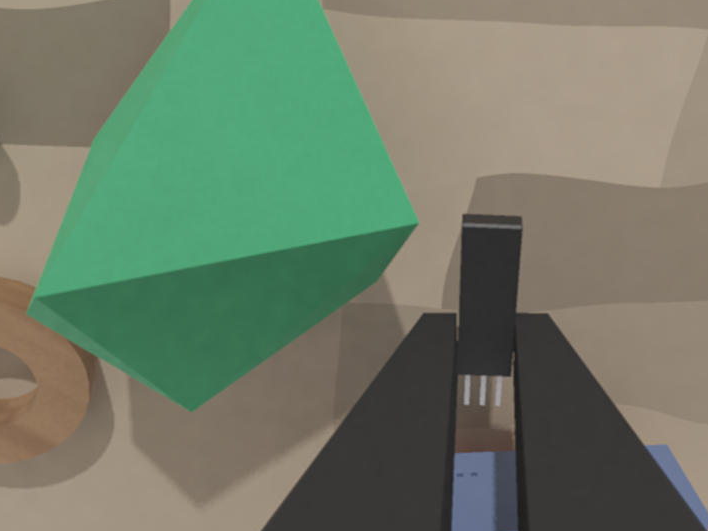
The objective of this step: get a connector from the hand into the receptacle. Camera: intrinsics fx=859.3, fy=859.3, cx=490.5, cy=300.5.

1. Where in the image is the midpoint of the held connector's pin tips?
(482, 403)
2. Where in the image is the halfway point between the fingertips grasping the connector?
(485, 342)
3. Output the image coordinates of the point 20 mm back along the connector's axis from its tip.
(487, 302)
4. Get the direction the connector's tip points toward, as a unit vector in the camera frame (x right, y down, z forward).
[-0.05, 0.83, 0.55]
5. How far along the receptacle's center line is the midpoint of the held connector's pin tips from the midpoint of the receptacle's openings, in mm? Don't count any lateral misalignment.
18.2 mm
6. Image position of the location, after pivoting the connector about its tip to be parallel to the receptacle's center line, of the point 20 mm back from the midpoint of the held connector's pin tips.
(496, 296)
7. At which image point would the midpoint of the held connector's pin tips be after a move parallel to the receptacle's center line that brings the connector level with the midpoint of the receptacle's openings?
(470, 489)
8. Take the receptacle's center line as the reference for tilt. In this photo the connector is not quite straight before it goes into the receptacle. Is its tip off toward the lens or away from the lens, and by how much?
Away from the lens, 5°
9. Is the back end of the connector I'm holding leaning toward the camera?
Yes.
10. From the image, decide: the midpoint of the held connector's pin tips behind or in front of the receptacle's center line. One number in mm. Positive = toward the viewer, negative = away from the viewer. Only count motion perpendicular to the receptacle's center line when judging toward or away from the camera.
3.6
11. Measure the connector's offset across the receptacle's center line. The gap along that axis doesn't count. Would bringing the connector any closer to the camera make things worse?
Yes
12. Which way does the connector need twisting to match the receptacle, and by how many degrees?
Counterclockwise, 12°
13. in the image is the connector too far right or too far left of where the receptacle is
too far right
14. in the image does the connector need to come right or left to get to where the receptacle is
left
